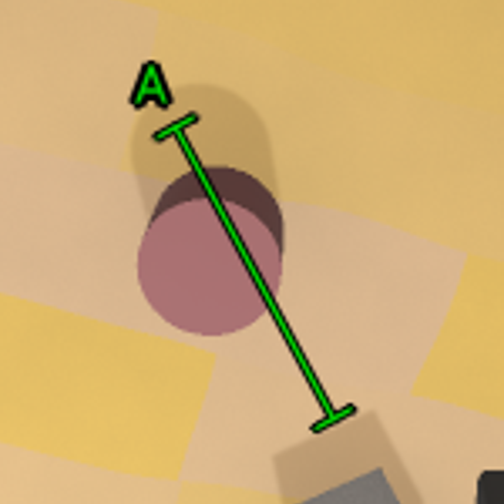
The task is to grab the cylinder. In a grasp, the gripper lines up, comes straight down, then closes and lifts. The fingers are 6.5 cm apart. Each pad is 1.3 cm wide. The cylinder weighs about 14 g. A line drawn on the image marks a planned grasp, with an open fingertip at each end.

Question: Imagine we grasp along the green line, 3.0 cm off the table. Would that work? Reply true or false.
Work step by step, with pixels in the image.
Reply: Open fingertips: [175, 127] and [333, 418]
Way in: clear.
Between the pads: nothing. They close 0.6 cm short of it.
Answer: false
